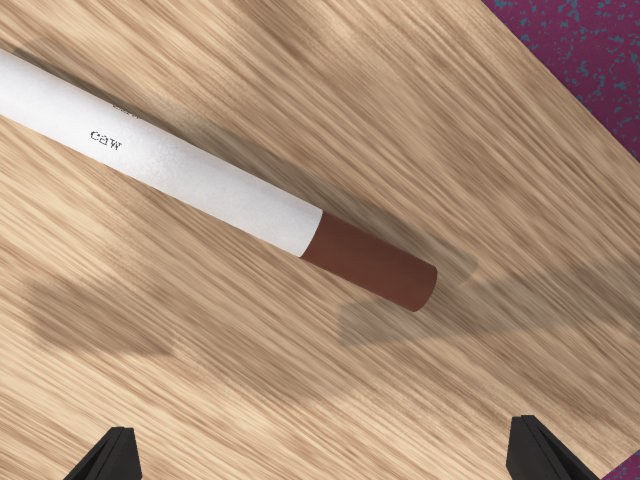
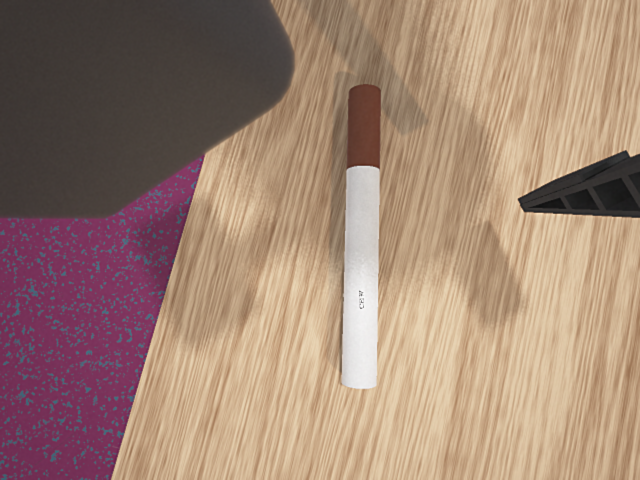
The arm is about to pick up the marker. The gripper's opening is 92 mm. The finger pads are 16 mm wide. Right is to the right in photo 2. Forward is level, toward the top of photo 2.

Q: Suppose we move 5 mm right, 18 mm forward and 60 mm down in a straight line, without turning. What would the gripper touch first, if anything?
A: The table
